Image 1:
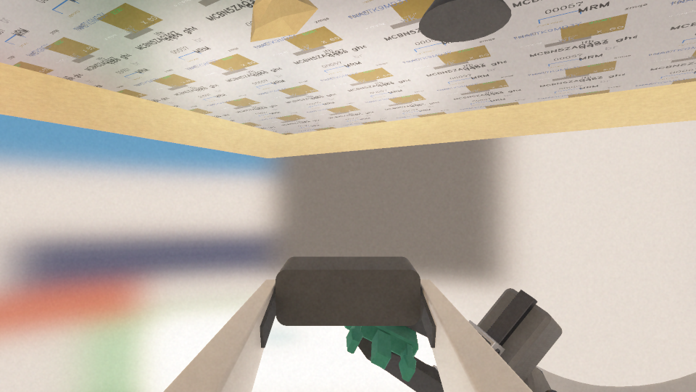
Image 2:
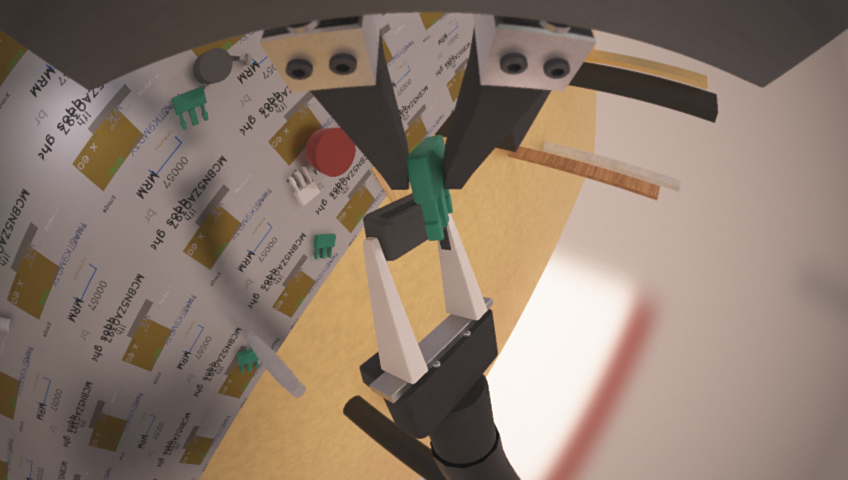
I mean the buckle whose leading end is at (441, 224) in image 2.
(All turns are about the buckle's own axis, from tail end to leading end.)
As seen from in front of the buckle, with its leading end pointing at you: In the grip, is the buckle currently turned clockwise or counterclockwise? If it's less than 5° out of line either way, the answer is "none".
Counterclockwise

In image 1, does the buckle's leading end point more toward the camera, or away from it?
Toward

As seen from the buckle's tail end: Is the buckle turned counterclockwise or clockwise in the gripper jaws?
Clockwise

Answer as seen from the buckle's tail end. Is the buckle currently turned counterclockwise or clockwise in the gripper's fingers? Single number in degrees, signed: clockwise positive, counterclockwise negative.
+13
